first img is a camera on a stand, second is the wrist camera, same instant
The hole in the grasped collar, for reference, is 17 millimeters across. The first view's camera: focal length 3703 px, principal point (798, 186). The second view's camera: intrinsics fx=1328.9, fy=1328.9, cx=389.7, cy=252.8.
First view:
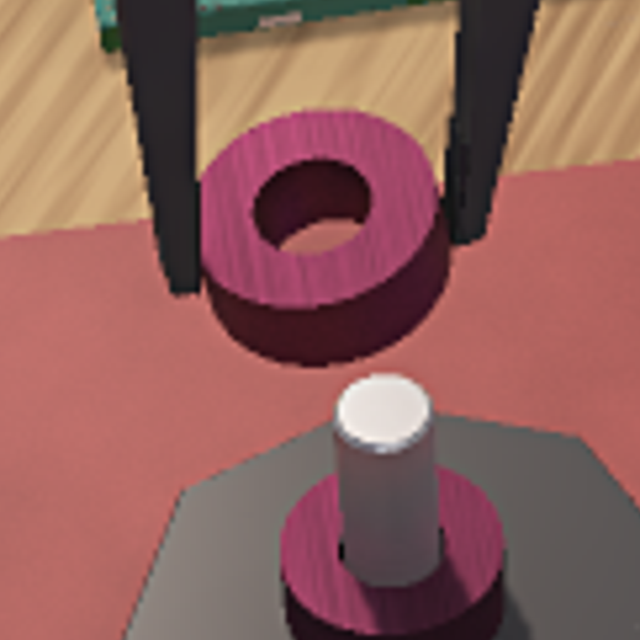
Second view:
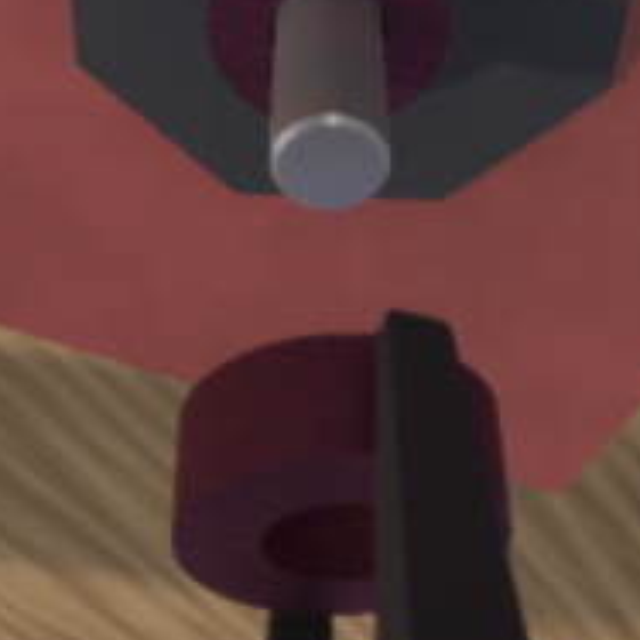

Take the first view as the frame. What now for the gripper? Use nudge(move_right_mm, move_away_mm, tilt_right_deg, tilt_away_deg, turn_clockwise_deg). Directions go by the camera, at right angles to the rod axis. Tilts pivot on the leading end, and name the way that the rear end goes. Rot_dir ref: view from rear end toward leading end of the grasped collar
nudge(6.3, 4.5, 7, 5, 0)
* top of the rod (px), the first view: (383, 409)
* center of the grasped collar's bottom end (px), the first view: (329, 267)
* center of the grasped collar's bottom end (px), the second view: (339, 426)
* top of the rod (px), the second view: (330, 168)
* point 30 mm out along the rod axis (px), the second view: (331, 336)
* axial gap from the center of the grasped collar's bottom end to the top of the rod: 36.2 mm
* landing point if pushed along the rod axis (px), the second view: (336, 214)
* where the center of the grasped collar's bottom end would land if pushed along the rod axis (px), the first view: (342, 435)
